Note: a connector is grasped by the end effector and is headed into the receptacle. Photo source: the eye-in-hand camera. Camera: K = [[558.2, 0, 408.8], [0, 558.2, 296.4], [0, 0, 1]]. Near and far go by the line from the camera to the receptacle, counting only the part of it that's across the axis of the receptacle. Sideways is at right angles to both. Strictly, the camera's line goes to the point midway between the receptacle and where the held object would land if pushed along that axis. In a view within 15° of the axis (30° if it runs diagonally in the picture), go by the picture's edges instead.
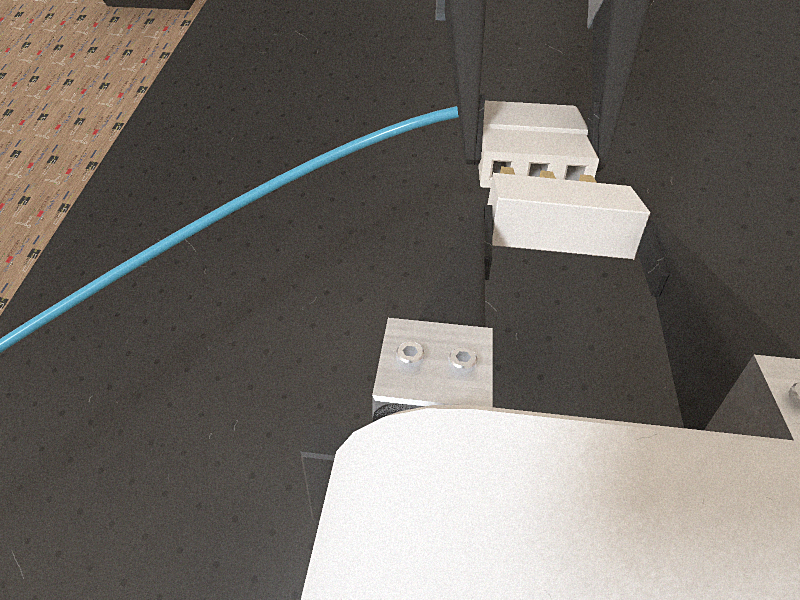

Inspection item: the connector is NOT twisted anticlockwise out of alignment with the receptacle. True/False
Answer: True

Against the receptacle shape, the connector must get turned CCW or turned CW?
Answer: CCW

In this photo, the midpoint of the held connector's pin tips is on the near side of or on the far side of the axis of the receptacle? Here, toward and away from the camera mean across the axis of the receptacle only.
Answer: Near side

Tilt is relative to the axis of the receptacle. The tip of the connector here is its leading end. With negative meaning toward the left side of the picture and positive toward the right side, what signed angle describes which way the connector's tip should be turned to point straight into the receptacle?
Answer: +2°

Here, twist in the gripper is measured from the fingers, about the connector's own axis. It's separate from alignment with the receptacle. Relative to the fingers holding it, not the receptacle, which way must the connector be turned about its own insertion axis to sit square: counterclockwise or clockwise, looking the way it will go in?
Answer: Counterclockwise

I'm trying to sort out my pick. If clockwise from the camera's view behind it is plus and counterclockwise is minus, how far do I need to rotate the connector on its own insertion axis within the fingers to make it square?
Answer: -2°

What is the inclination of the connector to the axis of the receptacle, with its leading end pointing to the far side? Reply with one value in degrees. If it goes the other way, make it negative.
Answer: 4

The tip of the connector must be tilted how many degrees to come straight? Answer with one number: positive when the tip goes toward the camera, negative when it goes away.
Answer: +4°

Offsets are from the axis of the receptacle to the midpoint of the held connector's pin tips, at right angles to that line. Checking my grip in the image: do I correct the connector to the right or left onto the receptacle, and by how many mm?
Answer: Left, 1.8 mm

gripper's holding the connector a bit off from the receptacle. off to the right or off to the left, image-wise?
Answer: to the right

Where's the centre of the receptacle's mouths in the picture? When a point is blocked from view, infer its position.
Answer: (538,172)

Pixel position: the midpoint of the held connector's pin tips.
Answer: (545,176)

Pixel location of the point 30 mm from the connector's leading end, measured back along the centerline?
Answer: (563,218)

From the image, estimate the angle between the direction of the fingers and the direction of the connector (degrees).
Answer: 10 degrees

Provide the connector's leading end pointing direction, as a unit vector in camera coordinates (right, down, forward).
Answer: [0.05, -0.54, 0.84]

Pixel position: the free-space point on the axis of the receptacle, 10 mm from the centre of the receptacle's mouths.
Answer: (542,186)

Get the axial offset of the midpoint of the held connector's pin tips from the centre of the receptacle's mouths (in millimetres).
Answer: 12.1 mm

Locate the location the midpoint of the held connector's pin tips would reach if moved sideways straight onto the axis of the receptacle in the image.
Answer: (543,189)

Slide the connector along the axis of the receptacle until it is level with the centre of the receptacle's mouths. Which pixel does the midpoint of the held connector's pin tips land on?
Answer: (540,160)
